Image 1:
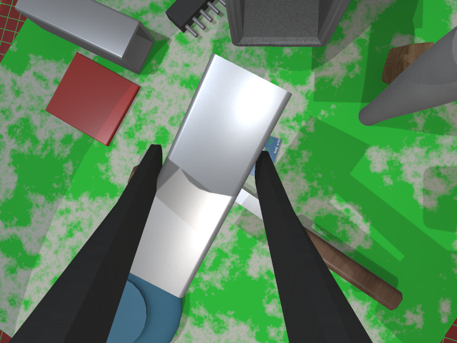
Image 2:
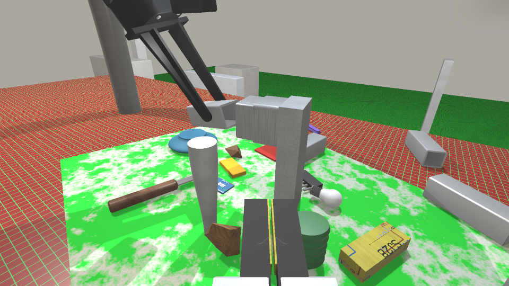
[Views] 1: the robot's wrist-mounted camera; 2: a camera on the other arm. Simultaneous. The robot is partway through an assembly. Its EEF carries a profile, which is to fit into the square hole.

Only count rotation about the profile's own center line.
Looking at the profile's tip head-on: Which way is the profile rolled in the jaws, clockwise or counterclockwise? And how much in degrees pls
clockwise, 11 deg
